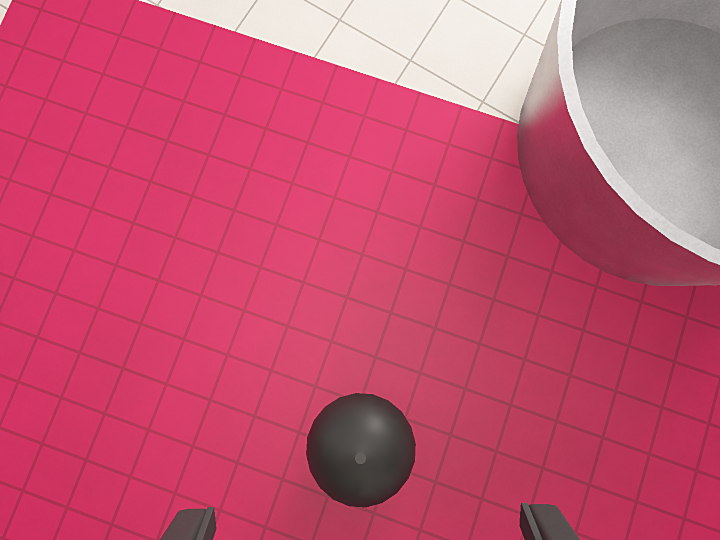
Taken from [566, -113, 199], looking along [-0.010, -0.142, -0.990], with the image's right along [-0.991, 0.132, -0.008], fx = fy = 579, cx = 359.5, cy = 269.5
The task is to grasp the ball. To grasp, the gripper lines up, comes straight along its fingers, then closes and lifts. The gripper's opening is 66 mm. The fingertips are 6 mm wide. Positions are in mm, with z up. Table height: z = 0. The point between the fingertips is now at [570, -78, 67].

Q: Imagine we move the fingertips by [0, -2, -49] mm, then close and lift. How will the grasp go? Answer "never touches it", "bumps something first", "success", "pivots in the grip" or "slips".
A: success

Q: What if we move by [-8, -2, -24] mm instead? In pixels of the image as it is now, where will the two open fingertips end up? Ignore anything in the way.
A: [270, 478] and [525, 475]
